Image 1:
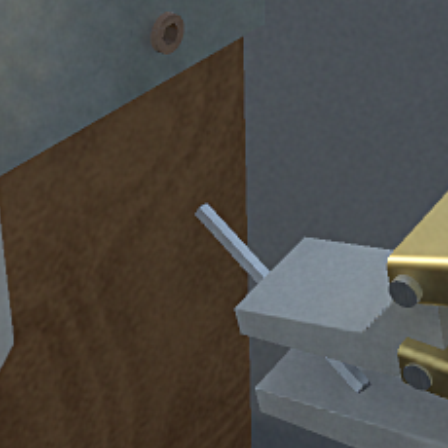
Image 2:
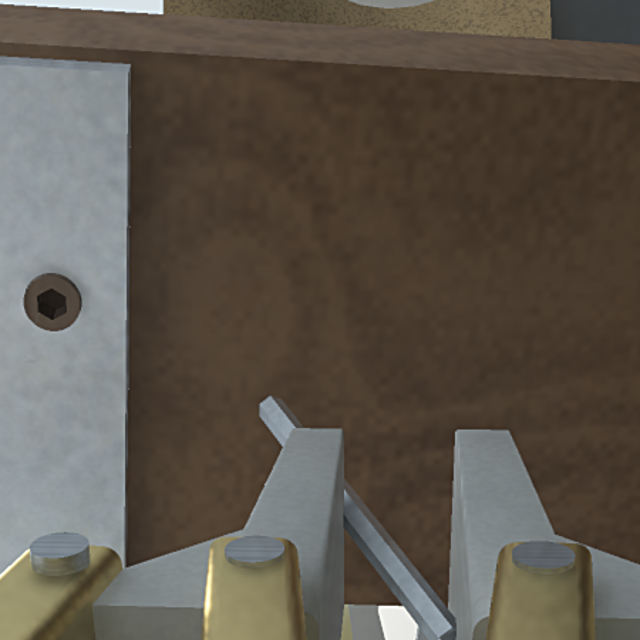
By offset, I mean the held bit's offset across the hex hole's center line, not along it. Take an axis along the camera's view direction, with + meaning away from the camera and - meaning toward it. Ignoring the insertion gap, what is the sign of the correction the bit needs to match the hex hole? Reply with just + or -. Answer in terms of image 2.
-
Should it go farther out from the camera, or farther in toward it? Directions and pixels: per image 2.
Farther in toward the camera, 5 mm.
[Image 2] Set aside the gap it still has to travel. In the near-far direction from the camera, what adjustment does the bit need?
Move it nearer the camera.
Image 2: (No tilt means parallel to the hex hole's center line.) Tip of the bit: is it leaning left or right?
Left.
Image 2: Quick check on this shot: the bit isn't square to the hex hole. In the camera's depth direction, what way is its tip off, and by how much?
Toward the camera, 7°
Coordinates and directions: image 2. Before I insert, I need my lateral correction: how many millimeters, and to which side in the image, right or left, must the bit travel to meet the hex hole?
27 mm, left
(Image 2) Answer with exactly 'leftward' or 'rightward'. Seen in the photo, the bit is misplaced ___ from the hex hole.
rightward
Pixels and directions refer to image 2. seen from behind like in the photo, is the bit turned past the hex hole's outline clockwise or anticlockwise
anticlockwise
